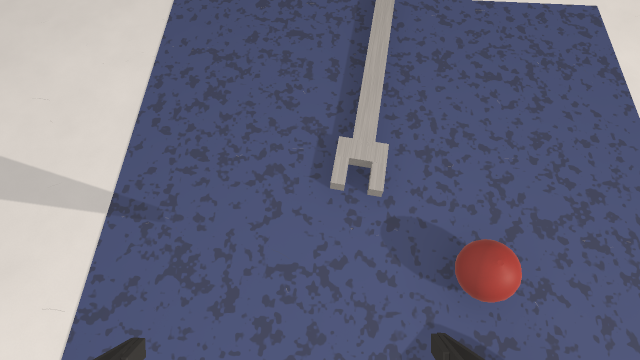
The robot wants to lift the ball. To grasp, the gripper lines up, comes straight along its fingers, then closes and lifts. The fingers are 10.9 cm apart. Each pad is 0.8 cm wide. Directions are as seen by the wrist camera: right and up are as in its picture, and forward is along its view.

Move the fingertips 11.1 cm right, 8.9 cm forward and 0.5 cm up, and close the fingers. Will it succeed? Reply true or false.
true

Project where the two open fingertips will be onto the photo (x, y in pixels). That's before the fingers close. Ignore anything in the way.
(393, 276) and (569, 273)

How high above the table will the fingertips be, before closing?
2.3 cm

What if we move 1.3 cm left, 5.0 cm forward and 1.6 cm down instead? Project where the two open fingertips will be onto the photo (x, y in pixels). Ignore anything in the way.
(164, 336) and (377, 333)

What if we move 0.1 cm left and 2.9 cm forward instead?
(172, 319) and (409, 315)

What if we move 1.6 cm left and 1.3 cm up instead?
(105, 314) and (390, 310)

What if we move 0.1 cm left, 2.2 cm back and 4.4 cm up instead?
(112, 240) and (445, 236)

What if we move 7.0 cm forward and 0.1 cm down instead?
(202, 295) and (395, 292)
